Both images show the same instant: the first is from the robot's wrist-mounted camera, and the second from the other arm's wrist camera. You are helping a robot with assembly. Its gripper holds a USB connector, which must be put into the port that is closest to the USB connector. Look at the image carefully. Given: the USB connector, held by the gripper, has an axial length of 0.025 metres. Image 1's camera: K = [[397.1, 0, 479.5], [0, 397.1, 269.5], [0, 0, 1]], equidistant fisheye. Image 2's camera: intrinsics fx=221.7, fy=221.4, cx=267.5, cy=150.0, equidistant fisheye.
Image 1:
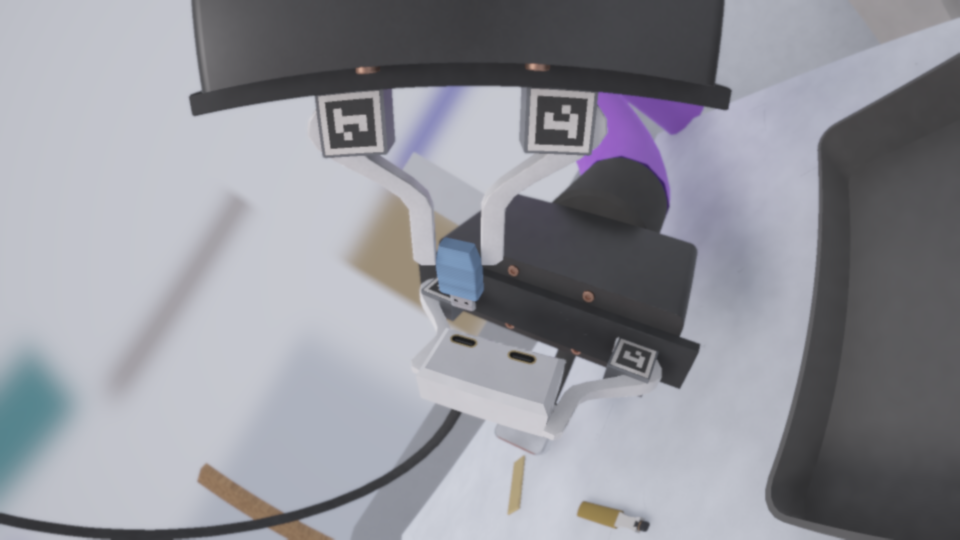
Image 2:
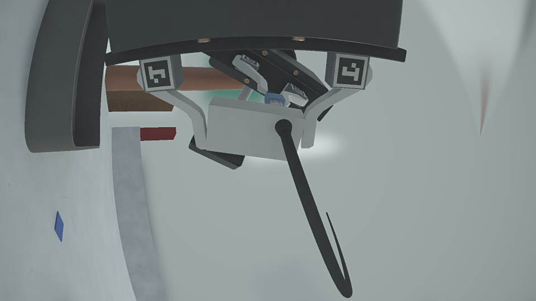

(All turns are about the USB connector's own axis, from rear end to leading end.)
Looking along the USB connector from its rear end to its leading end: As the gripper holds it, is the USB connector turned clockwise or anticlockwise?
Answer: clockwise
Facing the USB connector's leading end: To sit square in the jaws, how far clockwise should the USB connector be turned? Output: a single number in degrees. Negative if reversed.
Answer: 24
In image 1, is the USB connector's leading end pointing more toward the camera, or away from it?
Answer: away
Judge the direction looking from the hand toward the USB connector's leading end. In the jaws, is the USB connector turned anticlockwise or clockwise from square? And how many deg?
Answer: clockwise, 24 deg
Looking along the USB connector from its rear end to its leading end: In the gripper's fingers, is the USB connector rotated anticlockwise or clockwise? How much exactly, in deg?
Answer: clockwise, 24 deg
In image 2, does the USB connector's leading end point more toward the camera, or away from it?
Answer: toward
